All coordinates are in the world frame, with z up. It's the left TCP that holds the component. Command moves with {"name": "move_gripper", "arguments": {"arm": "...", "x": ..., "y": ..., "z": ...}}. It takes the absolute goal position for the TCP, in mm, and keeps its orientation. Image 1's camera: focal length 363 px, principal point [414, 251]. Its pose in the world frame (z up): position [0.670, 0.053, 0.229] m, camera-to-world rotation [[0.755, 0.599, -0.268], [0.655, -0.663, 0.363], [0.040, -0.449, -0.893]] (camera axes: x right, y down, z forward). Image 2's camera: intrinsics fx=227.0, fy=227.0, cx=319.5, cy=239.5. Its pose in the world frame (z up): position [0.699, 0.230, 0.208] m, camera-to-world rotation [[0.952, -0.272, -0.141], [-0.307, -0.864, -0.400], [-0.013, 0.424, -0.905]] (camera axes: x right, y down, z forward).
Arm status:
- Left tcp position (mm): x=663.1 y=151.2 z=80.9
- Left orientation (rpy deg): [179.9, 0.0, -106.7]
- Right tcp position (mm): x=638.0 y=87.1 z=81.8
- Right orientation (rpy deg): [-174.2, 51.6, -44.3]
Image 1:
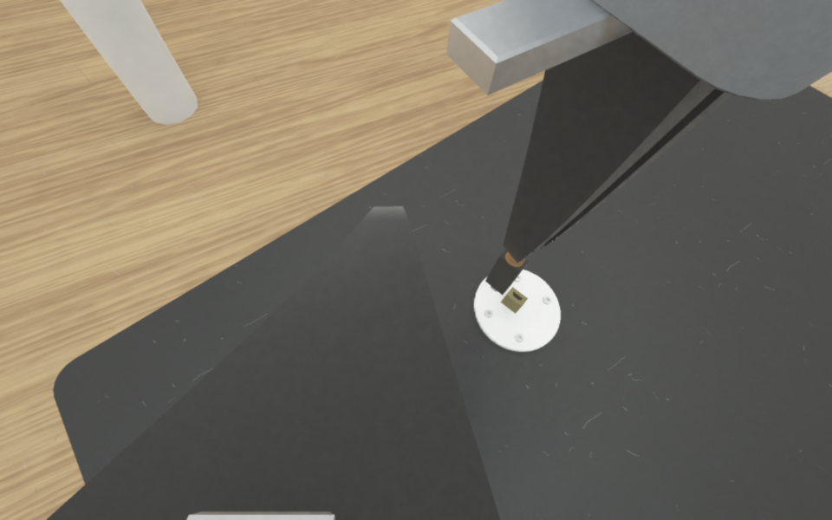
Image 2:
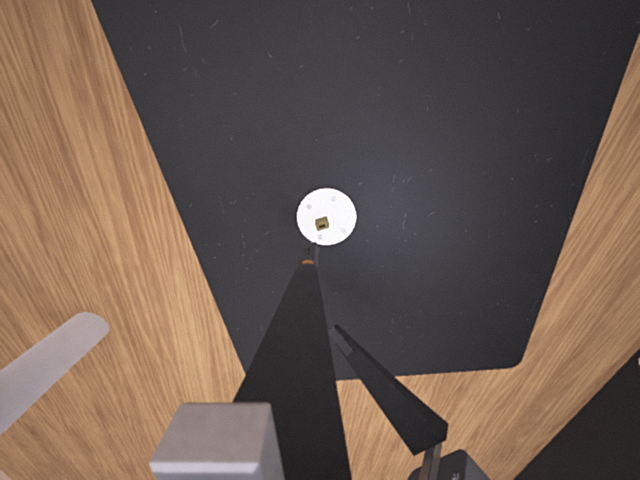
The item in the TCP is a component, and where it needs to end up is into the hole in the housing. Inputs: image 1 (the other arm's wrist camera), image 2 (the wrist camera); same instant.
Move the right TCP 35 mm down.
{"name": "move_gripper", "arguments": {"arm": "right", "x": 638.0, "y": 87.1, "z": 46.8}}
